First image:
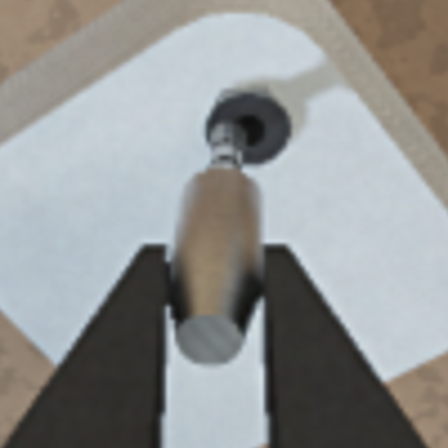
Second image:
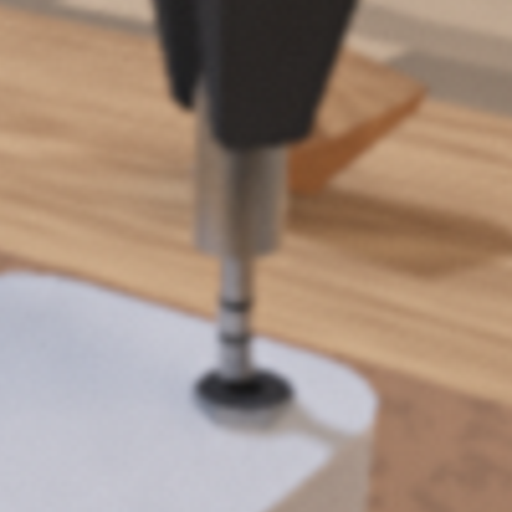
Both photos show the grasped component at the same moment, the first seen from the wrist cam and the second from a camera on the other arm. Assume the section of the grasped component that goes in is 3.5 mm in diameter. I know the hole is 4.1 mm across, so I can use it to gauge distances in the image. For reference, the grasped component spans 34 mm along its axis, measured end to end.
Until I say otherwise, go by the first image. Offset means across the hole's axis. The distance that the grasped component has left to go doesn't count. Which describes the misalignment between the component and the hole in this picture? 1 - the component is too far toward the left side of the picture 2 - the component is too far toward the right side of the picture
1
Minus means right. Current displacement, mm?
2.2 mm
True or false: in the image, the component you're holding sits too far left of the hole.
True
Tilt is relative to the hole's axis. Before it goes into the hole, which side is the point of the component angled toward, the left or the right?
It's angled toward the right.
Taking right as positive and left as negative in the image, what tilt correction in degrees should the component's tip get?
-2°
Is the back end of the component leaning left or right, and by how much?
Left, 2°
